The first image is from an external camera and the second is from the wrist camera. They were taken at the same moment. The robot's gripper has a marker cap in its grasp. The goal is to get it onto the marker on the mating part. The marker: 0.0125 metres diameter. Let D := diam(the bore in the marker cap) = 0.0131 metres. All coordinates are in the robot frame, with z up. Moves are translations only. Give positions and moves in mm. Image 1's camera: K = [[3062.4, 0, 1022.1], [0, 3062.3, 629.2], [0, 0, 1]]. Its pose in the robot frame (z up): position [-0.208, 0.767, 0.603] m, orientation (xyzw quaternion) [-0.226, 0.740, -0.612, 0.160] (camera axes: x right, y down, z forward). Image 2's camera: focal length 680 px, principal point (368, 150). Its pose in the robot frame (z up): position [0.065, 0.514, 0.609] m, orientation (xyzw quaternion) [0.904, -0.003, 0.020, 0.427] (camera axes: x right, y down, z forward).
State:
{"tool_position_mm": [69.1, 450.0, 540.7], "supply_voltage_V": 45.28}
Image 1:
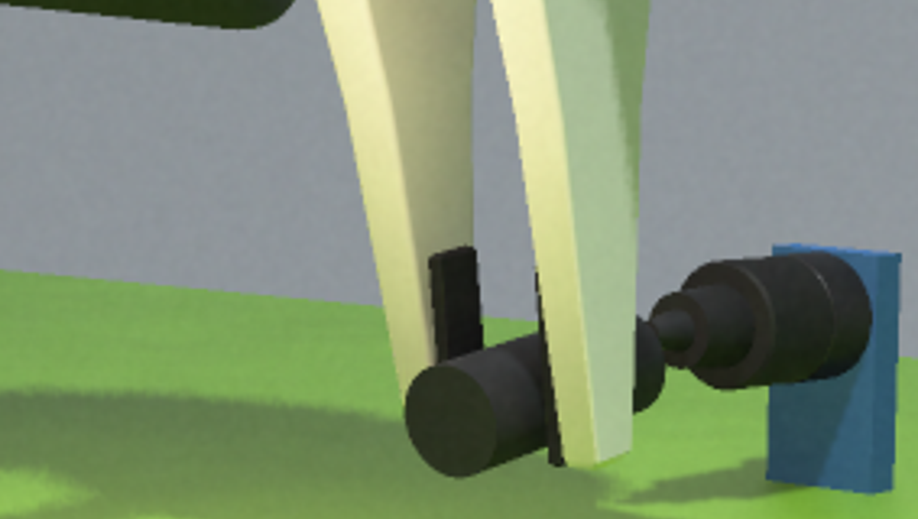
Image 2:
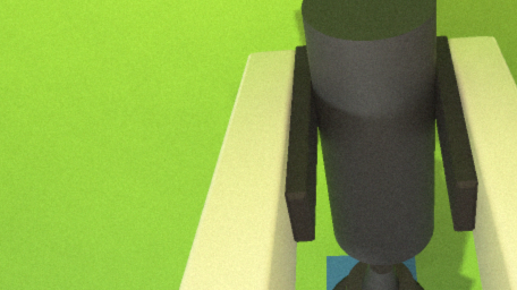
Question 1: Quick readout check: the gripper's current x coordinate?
69.1
